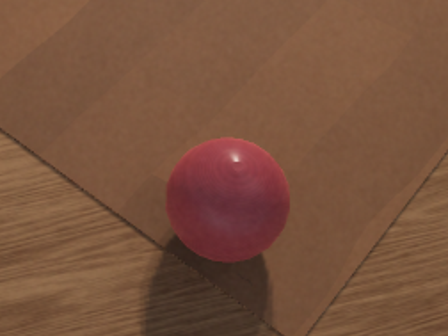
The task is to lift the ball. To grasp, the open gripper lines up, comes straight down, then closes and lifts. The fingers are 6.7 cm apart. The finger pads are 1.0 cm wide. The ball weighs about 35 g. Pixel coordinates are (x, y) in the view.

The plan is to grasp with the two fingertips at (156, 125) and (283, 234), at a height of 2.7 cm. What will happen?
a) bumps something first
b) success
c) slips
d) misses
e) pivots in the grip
b
